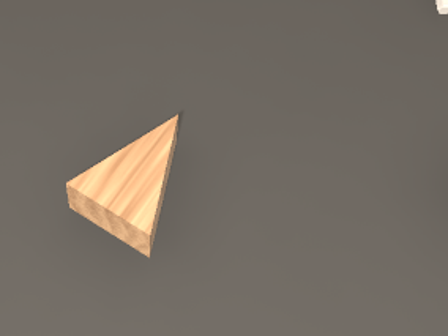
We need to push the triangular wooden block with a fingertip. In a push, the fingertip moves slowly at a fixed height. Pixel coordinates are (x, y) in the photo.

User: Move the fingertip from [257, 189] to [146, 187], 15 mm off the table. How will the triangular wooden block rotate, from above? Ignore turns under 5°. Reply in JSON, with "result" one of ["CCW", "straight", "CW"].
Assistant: {"result": "straight"}

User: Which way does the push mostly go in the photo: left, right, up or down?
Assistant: left
